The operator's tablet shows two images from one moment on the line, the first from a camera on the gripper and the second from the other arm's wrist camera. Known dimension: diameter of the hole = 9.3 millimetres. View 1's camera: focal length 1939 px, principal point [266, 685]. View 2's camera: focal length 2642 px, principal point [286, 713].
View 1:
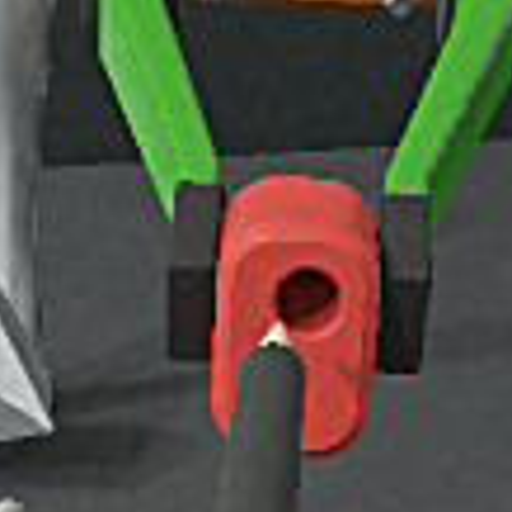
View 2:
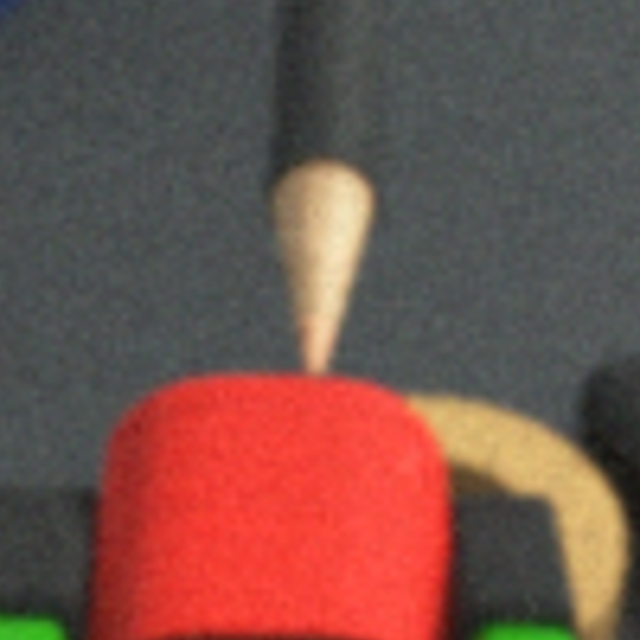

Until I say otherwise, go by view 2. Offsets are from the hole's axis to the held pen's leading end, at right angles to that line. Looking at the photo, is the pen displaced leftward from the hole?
No

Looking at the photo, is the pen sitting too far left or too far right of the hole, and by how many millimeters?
Too far right, 4.0 mm

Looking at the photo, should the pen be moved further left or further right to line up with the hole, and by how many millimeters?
Further left, 4.0 mm
